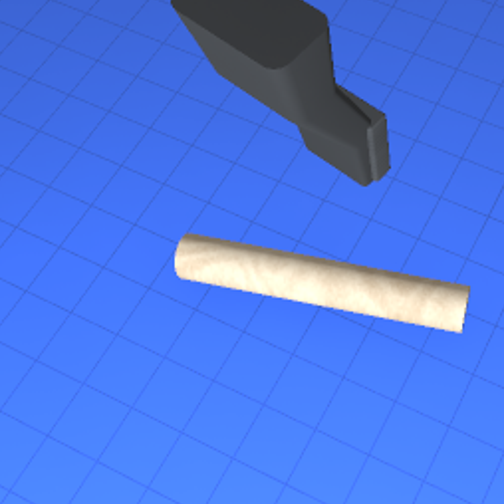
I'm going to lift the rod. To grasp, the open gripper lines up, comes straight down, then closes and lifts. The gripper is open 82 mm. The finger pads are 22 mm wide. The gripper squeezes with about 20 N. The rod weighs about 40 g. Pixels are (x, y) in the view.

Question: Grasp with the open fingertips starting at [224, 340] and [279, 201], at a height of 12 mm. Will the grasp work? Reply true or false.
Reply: true
